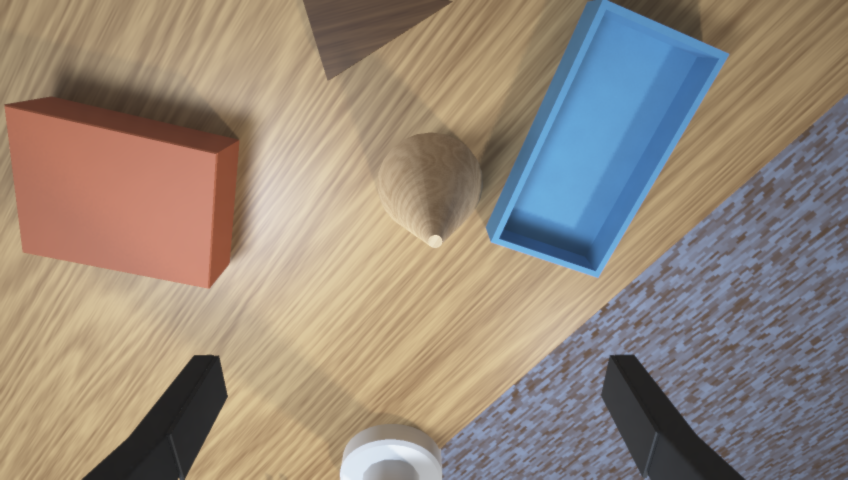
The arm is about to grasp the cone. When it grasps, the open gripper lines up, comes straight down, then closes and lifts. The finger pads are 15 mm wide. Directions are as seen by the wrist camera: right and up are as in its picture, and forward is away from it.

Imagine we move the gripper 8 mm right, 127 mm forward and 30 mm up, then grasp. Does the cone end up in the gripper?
No

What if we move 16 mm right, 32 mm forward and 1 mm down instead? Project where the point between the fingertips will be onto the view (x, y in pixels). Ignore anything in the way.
(464, 352)

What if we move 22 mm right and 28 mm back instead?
(511, 413)

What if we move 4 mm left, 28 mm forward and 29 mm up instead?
(404, 266)

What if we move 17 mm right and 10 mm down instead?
(476, 412)

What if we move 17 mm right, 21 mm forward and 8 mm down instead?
(467, 381)

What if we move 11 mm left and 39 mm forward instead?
(387, 345)
